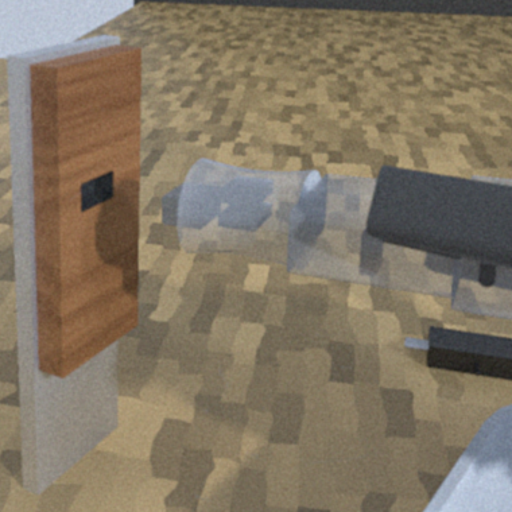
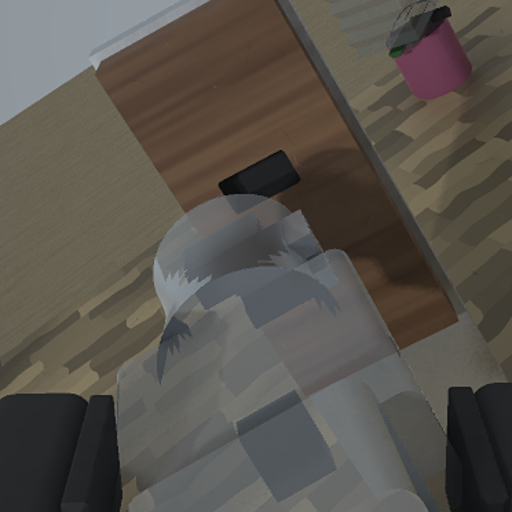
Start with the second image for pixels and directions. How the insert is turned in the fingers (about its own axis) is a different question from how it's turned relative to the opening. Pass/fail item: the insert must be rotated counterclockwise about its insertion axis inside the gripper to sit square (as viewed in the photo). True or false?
False
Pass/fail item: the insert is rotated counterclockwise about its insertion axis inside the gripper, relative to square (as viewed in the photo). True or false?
True
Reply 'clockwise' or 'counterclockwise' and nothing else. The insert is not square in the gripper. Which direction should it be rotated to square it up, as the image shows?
clockwise
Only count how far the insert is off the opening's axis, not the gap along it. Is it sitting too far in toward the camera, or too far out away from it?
Too far in toward the camera
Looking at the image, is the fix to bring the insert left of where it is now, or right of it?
The fix is to bring it right.
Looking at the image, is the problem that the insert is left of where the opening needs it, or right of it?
It's left of it.
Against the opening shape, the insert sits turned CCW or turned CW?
CW
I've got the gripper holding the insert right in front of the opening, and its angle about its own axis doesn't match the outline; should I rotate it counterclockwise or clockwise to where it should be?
Rotate it 2° counterclockwise.
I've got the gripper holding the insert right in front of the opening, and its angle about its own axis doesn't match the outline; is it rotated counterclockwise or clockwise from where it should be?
It's rotated 2° clockwise from where it should be.
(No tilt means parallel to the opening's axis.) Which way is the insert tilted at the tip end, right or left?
Left
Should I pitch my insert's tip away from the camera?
No.
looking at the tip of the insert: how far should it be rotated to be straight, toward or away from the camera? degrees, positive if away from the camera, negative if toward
-6°
